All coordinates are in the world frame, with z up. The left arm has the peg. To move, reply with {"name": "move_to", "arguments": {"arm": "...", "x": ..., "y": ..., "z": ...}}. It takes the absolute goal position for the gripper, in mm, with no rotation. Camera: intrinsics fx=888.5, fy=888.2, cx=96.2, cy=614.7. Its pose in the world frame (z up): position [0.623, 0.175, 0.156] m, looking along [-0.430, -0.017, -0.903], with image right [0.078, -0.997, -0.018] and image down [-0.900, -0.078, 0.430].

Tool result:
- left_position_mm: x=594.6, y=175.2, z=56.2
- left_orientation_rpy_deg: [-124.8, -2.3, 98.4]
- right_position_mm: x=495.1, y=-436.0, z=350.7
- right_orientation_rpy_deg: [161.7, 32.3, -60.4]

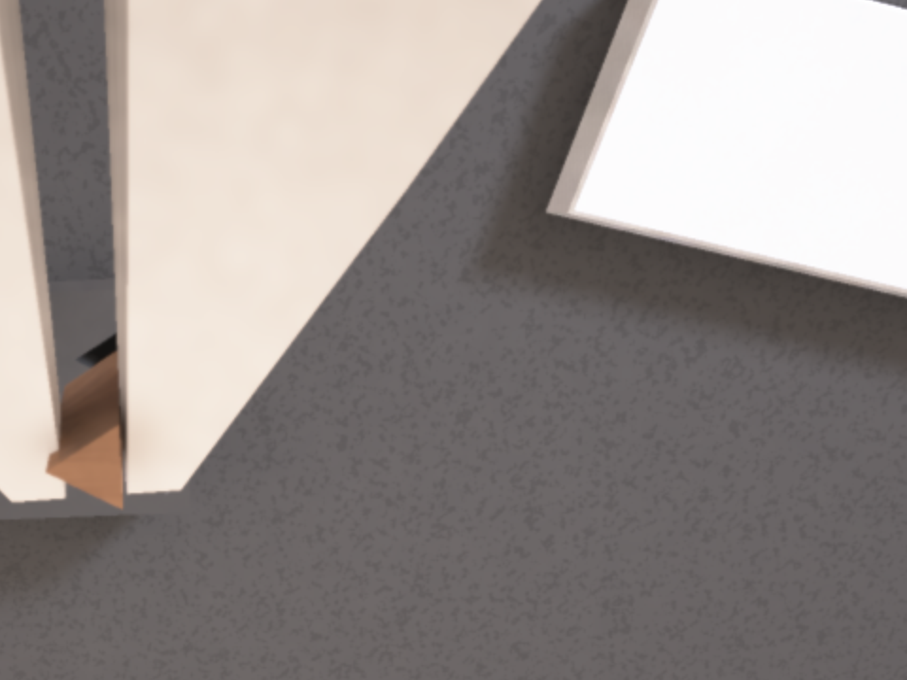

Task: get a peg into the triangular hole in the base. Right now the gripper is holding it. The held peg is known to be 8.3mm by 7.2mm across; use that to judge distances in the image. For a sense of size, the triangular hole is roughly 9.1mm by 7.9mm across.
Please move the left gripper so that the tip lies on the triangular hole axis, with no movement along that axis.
{"name": "move_to", "arguments": {"arm": "left", "x": 594.3, "y": 174.3, "z": 56.2}}

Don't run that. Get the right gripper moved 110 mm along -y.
{"name": "move_to", "arguments": {"arm": "right", "x": 495.1, "y": -546.0, "z": 350.7}}
